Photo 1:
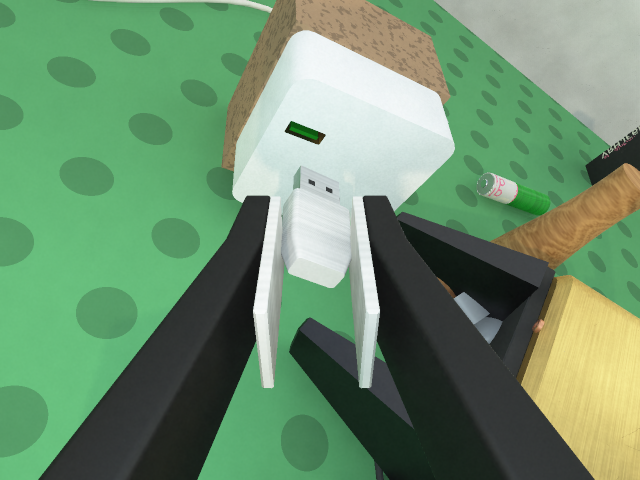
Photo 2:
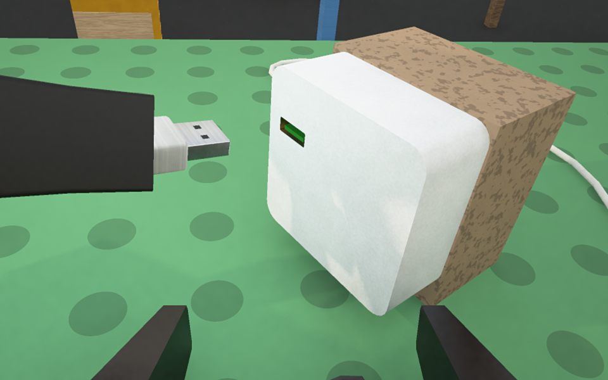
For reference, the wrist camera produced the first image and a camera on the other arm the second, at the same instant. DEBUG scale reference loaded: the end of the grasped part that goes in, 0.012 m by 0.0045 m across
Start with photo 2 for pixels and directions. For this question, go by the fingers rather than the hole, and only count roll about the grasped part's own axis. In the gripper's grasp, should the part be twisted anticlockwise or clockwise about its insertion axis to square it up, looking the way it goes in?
Anticlockwise

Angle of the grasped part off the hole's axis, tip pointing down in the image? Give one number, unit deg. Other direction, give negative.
9.3

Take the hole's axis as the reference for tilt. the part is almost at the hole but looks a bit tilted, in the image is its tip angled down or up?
its tip is angled down.

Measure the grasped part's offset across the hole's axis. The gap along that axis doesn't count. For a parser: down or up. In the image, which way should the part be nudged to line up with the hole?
down

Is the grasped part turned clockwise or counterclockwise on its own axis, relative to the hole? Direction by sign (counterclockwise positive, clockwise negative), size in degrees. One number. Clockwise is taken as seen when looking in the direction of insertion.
-0.7

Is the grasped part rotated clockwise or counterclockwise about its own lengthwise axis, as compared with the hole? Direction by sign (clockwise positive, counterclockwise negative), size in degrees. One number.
0.7

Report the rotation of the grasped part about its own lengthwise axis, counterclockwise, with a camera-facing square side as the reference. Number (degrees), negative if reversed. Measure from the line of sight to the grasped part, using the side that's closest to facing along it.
-31.3

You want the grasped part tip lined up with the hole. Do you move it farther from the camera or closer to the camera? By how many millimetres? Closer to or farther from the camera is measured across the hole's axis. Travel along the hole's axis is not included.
3.1 mm farther

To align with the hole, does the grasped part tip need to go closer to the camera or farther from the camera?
farther
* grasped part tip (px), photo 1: (316, 179)
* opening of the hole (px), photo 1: (305, 133)
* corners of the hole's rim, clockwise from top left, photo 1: (290, 120), (326, 134), (318, 145), (284, 131)
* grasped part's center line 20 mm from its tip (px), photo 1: (316, 229)
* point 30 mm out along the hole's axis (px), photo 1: (308, 206)
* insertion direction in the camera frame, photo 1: [-0.04, -0.82, 0.57]
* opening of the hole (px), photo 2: (292, 131)
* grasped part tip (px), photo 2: (220, 137)
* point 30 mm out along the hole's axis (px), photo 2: (202, 160)
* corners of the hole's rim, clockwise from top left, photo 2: (280, 115), (305, 133), (304, 148), (279, 129)
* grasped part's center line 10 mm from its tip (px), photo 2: (184, 141)
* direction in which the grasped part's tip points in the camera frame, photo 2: [0.83, -0.17, 0.53]
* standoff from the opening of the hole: 24.3 mm
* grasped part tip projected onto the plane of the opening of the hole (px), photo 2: (293, 115)
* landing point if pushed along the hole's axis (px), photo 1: (313, 120)

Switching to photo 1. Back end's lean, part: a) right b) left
b

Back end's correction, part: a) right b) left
a
